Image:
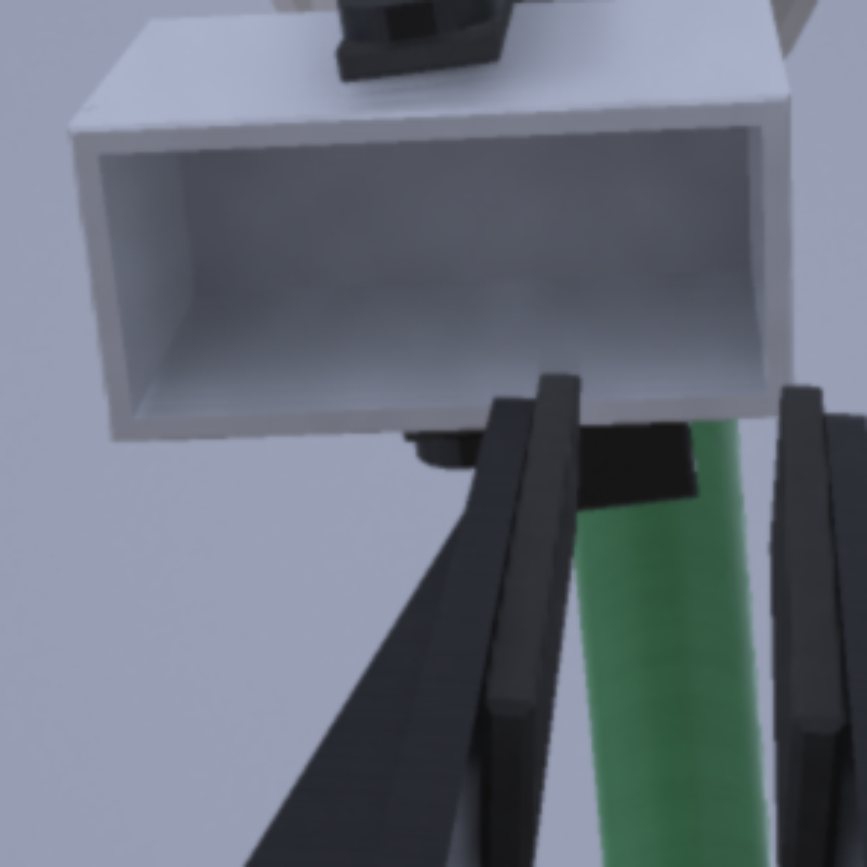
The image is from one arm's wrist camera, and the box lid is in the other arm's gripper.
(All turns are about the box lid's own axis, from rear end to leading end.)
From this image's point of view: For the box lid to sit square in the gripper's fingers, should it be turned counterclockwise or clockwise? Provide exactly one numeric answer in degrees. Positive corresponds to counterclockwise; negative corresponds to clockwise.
5.1
